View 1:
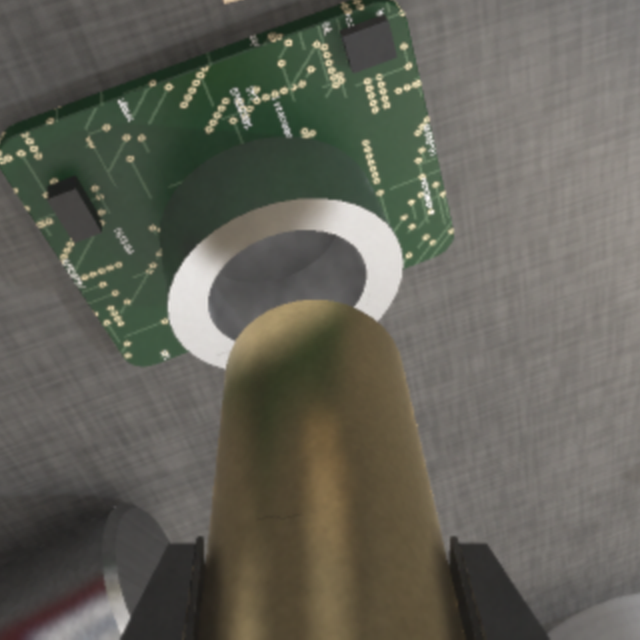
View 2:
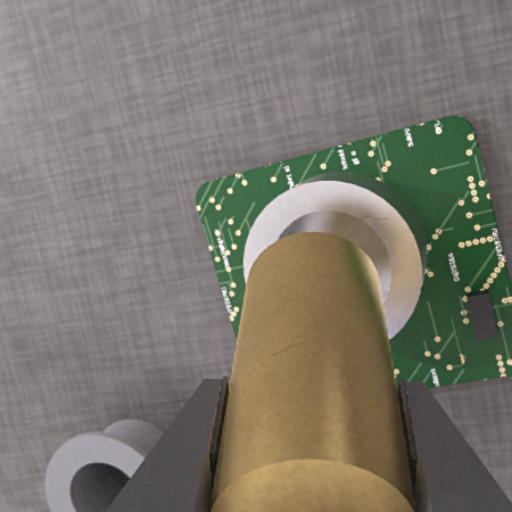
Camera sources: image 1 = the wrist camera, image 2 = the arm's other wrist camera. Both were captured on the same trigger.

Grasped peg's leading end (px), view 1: [314, 377]
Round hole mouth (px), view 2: [329, 271]
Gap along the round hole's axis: 16 mm
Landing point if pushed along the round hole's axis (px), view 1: [288, 292]
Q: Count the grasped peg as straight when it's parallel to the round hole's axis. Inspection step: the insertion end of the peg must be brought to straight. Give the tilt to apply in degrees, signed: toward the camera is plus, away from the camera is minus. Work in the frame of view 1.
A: 18°
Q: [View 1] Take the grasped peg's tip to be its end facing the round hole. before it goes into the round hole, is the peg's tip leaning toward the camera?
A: no
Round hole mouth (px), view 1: [288, 291]
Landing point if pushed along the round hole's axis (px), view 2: [329, 269]
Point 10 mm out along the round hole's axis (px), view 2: [319, 284]
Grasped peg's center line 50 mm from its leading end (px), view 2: [312, 504]
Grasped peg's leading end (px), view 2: [313, 291]
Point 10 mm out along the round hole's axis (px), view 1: [304, 343]
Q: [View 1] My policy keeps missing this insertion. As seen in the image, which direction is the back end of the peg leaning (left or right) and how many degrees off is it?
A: Left, 9 degrees
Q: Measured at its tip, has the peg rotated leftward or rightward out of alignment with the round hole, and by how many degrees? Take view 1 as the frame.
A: Rightward, 9°
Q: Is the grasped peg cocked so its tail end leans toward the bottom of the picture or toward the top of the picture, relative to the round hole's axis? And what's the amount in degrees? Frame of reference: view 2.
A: Down, 15 degrees
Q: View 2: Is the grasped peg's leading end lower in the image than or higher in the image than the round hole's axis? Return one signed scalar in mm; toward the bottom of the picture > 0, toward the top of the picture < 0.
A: 0
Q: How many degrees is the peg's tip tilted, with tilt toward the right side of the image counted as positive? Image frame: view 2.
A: -12°
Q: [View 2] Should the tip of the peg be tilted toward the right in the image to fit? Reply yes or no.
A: yes
